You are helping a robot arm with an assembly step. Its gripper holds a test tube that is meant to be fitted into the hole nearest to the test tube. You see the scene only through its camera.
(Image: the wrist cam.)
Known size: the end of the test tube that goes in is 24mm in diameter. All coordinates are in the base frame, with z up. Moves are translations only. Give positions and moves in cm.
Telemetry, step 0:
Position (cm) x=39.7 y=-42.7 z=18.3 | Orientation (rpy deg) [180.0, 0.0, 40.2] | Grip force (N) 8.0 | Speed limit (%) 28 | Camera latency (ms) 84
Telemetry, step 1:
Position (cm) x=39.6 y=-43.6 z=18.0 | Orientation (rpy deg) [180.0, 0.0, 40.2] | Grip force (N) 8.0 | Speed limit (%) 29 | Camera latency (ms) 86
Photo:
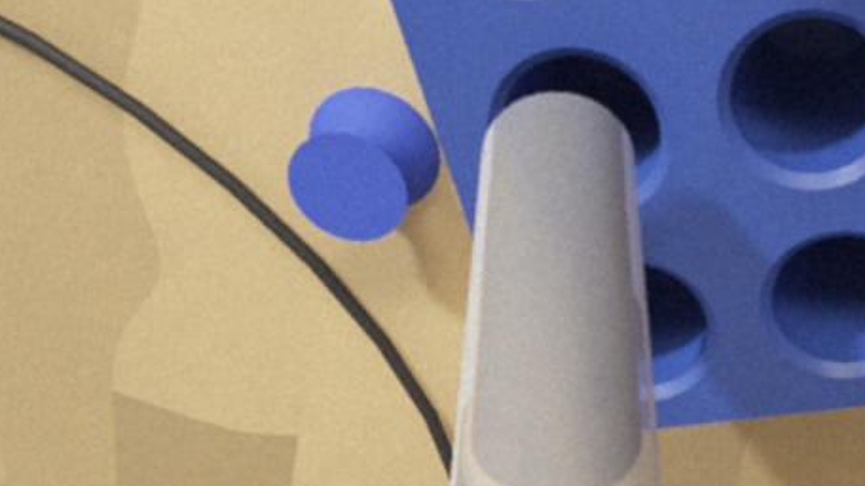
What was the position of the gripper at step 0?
x=39.7 y=-42.7 z=18.3

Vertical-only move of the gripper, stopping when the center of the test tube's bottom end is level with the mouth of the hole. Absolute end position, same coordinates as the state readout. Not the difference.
x=39.6 y=-43.6 z=16.8
